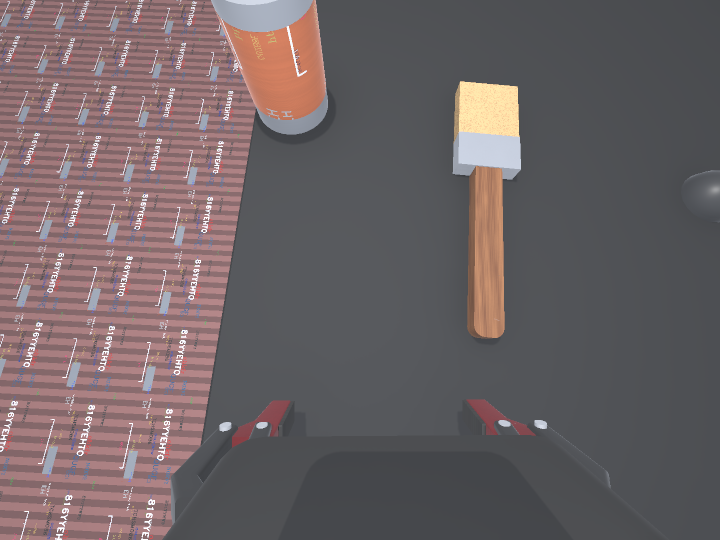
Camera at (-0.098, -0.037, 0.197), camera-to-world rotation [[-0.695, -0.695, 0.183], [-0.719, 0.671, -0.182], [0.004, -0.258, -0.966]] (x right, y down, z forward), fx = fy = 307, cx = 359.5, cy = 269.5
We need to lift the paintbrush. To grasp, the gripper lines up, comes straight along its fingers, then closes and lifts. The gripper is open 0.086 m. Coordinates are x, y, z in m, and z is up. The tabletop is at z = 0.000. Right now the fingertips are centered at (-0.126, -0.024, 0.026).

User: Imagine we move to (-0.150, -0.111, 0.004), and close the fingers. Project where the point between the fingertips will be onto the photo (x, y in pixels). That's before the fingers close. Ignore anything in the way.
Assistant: (502, 328)

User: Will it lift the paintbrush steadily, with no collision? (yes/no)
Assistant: yes

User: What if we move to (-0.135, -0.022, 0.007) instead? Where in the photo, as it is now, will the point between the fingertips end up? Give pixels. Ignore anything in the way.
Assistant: (385, 420)

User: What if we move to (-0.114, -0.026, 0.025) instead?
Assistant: (366, 390)

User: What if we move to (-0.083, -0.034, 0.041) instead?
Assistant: (333, 333)
